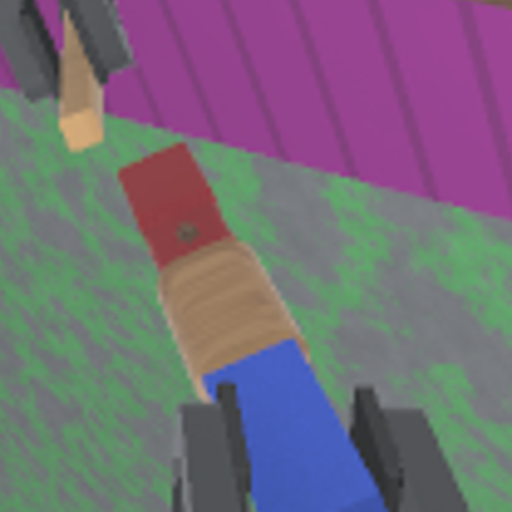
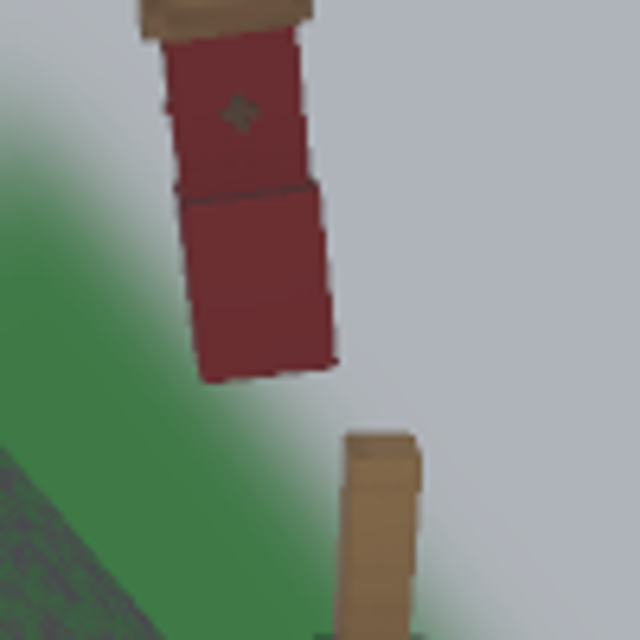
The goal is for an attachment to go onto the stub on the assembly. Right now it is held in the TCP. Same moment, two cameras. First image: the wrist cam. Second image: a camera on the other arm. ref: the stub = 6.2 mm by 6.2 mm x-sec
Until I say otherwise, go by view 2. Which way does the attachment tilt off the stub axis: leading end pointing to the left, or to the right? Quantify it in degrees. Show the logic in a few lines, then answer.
Leading end at x=263, y=358
30 mm back along its center line: x=228, y=38
If it were straight, that would be at x=276, y=40
The difference has a component of 49.4 px to the left
At about 11.35 px/mm, that's 49.4 / 11.35 = 4.4 mm
Its back end leans asin(4.4 / 30) = 8° that way, so its leading end points to the right
Final answer: 8 degrees right
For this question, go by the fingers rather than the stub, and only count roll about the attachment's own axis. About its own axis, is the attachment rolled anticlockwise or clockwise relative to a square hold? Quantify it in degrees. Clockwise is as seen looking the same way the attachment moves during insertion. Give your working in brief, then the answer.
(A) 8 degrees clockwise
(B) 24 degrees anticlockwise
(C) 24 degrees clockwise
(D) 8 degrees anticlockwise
Across its leading end, its midline runs from x=197, y=366 to x=330, y=349
Square in the fingers, that would run from x=200, y=358 to x=328, y=358
So it's rolled about 24° anticlockwise
Final answer: B
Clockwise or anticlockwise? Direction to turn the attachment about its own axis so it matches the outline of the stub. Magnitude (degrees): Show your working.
Across its leading end, its midline runs from x=197, y=366 to x=330, y=349
Matched to the stub, that would run from x=197, y=366 to x=330, y=349
So it's rolled about 0°
Final answer: 0 degrees
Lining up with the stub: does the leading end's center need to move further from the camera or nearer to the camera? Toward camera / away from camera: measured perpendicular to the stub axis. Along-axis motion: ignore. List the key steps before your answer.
View 2: leading end at x=263, y=358, stub at x=383, y=446
View 1: leading end at x=162, y=185, stub at x=81, y=130
Let g be the gap along the axis, d the offset away from view 2's camera, and s the offset to the right in view 2
s ≈ -11.1 mm
In view 2 it looks 7.3 mm out along the axis: 0.91 g + 0.41 d + 0.02 s = 7.3
In view 1 it looks 9.0 mm out along the axis: 0.37 g + 0.9 d + 0.22 s = 9.0
Solving: g = 3.1 mm, d = 11.4 mm
Final answer: Nearer
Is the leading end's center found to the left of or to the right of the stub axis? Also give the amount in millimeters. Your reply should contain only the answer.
11.1 mm left
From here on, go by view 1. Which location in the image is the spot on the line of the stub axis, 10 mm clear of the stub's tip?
x=81, y=153
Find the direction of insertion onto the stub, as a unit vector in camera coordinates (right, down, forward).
[0.02, -0.38, 0.92]
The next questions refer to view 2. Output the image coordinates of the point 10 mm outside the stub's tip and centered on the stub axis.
x=390, y=339
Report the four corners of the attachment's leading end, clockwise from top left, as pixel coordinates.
x=192, y=347, x=320, y=331, x=340, y=369, x=201, y=386
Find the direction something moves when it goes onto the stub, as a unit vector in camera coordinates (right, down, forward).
[0.00, 0.94, 0.34]
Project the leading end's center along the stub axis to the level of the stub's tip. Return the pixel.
x=262, y=388
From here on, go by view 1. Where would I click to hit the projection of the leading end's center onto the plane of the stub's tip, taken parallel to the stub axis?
x=161, y=177
